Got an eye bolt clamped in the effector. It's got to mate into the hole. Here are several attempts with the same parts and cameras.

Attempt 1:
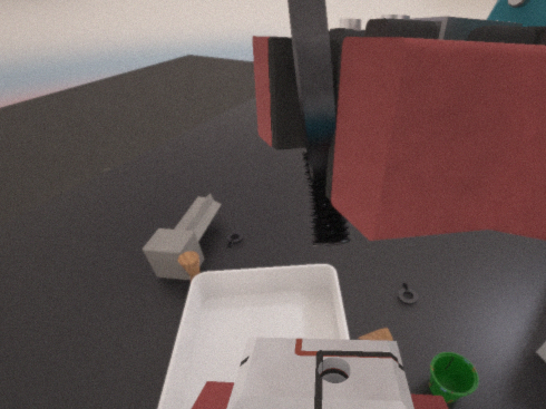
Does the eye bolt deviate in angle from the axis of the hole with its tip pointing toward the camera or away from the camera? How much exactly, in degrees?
Toward, 18°
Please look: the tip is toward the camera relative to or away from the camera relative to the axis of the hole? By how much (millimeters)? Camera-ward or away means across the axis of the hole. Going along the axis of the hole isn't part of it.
Away, 1 mm
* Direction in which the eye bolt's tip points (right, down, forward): [0.11, 0.97, 0.22]

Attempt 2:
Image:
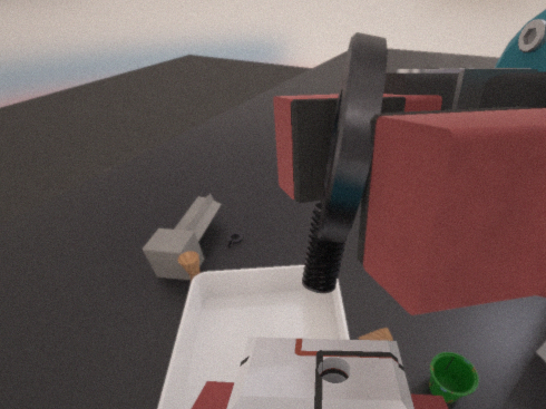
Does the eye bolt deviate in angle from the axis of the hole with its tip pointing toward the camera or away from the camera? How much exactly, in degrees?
Toward, 6°
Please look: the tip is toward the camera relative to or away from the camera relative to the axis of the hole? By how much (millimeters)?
Away, 2 mm
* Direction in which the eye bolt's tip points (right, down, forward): [-0.16, 0.89, 0.44]

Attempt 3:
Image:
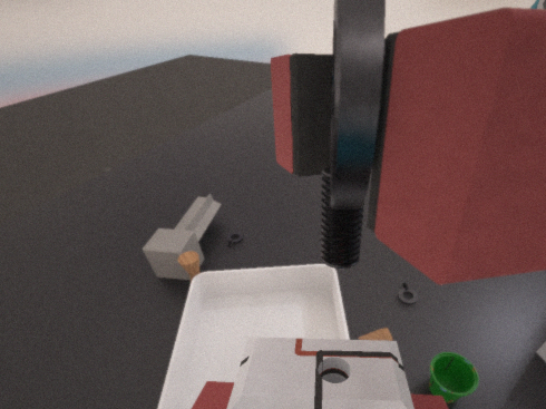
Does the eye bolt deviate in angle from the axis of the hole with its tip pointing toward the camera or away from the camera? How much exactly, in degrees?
0°
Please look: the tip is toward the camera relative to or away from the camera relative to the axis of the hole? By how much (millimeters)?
0 mm
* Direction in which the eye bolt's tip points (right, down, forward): [0.00, 0.86, 0.52]

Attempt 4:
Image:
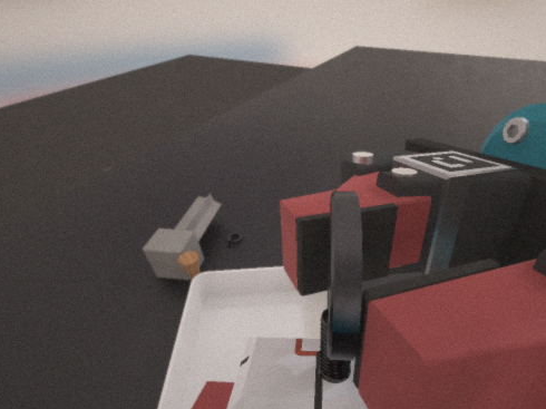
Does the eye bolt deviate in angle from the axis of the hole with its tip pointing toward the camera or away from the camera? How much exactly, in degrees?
0°
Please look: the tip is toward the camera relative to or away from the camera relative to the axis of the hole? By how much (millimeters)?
0 mm
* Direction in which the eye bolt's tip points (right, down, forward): [-0.01, 0.85, 0.53]

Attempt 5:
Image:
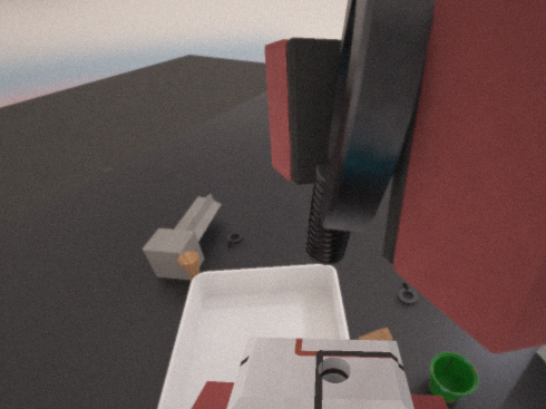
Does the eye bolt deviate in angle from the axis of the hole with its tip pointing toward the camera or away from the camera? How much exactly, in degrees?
Away, 18°
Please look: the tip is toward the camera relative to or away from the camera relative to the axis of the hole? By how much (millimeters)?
Toward, 1 mm
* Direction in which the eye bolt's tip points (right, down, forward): [-0.12, 0.63, 0.76]

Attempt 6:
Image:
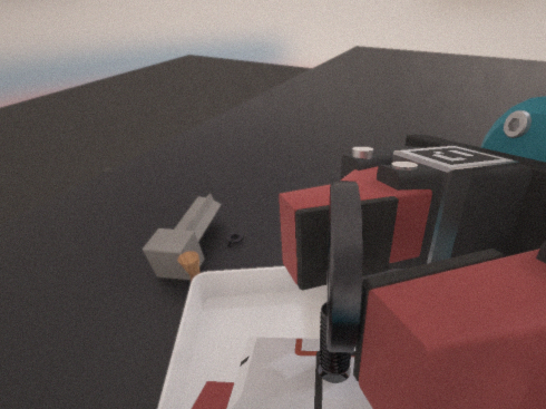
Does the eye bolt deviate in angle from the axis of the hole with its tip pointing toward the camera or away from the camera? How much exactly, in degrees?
0°
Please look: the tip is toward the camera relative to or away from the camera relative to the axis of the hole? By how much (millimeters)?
0 mm
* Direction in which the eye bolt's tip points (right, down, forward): [0.00, 0.85, 0.52]

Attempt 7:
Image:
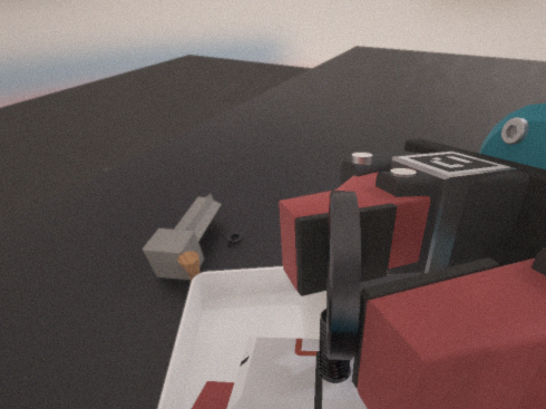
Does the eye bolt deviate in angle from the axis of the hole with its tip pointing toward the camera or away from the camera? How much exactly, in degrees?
0°
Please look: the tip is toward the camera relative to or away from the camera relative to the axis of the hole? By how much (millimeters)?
0 mm
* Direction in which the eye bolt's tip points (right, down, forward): [0.00, 0.85, 0.52]

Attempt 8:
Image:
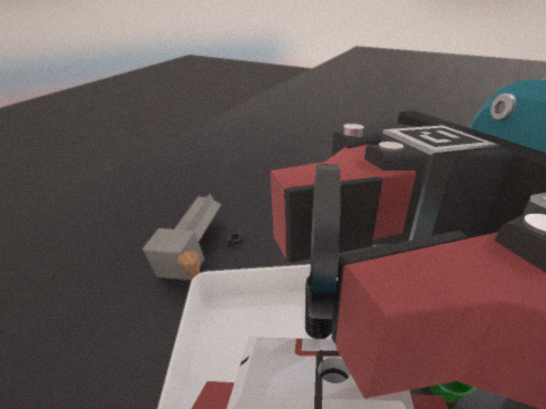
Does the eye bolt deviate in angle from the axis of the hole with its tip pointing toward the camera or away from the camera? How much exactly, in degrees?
Away, 5°
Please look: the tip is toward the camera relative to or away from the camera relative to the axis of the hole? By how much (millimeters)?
Away, 7 mm
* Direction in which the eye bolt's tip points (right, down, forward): [-0.03, 0.80, 0.60]
